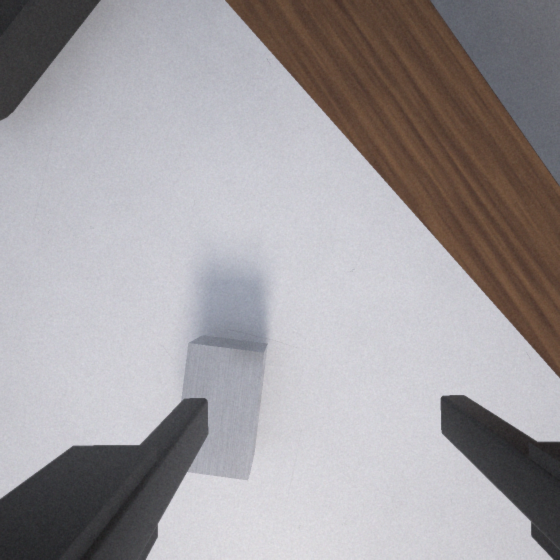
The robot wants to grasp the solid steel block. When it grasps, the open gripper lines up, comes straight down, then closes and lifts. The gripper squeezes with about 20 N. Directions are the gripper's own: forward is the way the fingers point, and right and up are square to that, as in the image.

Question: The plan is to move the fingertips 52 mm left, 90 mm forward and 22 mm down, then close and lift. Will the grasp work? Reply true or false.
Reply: true

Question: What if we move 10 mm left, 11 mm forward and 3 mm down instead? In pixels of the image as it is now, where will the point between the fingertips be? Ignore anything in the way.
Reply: (293, 415)

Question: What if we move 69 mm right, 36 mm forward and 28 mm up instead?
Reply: (474, 322)
